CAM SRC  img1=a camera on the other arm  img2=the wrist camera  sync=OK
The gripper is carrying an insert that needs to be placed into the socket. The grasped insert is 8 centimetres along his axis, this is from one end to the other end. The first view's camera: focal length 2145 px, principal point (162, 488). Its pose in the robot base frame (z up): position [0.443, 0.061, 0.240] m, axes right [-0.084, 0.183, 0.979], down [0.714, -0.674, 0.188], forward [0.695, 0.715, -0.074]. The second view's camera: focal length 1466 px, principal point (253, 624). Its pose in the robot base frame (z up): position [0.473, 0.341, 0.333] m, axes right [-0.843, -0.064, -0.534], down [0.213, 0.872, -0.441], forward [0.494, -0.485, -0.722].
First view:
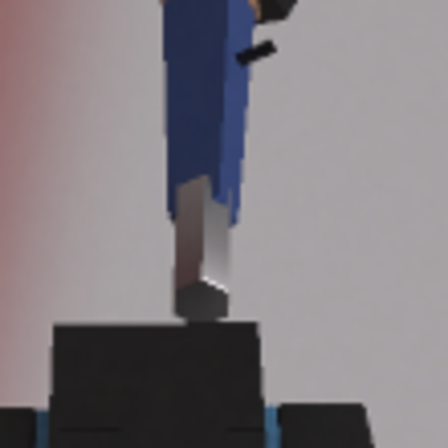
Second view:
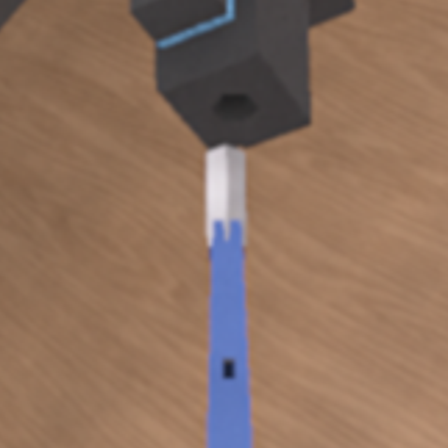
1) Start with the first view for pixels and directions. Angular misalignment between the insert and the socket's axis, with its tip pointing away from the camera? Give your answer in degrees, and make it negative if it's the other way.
0
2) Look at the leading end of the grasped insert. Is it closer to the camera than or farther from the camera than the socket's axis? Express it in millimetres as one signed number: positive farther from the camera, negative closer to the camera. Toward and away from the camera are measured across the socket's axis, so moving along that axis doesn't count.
-0.2
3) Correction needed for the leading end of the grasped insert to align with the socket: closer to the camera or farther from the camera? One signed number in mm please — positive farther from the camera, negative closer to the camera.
0.2
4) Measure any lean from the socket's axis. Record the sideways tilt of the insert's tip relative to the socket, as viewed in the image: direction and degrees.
Left, 2°
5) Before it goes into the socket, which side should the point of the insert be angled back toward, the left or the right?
It should be angled back toward the right.
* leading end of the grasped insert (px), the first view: (200, 303)
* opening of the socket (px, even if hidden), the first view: (156, 392)
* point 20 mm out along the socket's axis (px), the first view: (154, 237)
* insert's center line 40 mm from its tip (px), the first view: (207, 41)
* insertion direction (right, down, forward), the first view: [0.01, 0.70, -0.72]
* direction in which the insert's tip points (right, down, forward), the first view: [-0.03, 0.69, -0.72]
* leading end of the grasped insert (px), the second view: (225, 158)
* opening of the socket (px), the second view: (234, 108)
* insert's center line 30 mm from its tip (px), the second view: (228, 361)
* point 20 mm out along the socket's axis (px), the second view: (240, 236)
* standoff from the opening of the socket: 10.6 mm
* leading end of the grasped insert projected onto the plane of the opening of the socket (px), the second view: (223, 90)
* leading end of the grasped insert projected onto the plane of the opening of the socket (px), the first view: (204, 389)
